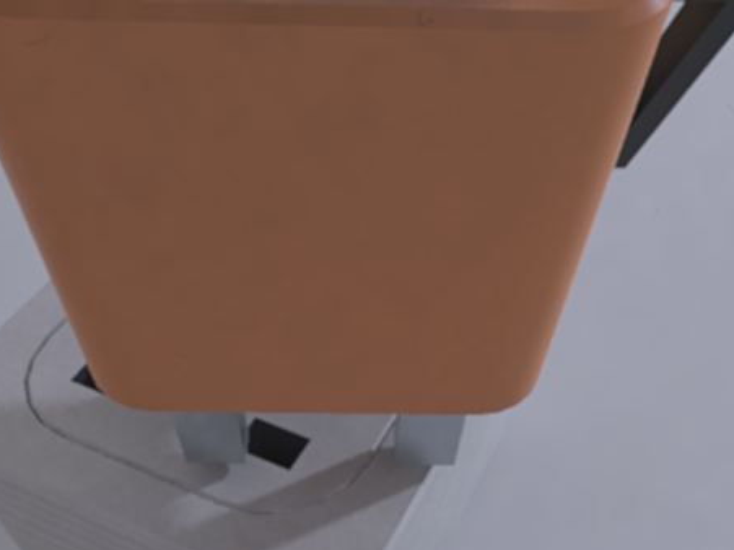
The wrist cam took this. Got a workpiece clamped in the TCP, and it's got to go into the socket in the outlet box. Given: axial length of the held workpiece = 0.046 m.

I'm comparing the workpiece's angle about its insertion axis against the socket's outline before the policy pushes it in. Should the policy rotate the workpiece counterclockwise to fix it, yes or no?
No.
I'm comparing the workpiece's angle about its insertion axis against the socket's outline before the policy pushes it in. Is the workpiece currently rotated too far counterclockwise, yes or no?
Yes.
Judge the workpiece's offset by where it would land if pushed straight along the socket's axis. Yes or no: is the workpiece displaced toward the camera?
Yes
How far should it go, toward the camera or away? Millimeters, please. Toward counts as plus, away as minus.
-7.2 mm
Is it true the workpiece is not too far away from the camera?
Yes
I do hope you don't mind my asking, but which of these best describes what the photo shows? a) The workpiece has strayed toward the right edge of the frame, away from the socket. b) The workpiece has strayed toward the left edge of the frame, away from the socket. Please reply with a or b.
a
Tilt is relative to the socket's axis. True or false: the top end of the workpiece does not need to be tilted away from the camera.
False
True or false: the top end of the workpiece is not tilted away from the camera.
True
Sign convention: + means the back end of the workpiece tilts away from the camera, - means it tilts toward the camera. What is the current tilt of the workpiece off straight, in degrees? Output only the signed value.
-4
